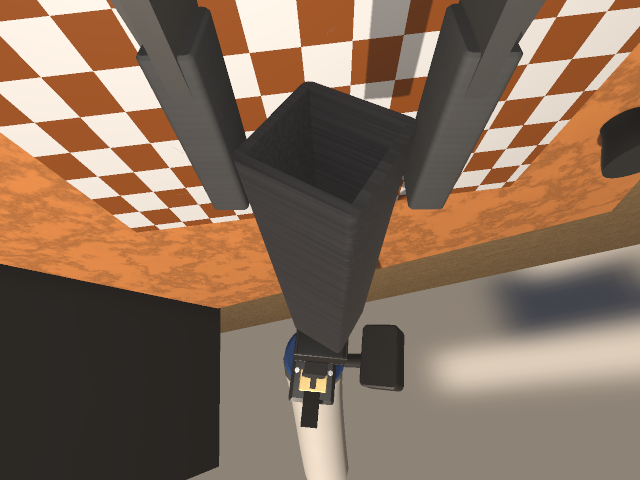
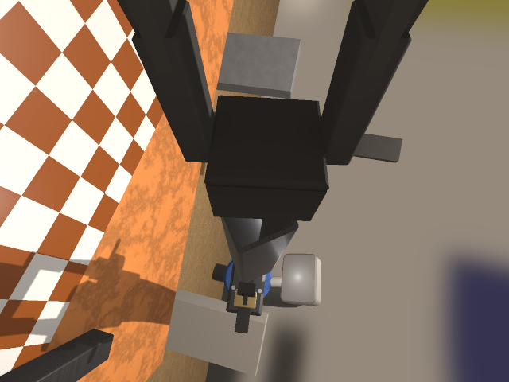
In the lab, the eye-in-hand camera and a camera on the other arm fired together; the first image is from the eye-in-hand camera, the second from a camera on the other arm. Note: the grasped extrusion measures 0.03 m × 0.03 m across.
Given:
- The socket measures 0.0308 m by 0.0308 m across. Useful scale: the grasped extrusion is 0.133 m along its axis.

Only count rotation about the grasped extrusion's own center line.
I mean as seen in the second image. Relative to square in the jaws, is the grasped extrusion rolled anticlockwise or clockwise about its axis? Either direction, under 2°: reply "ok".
Anticlockwise
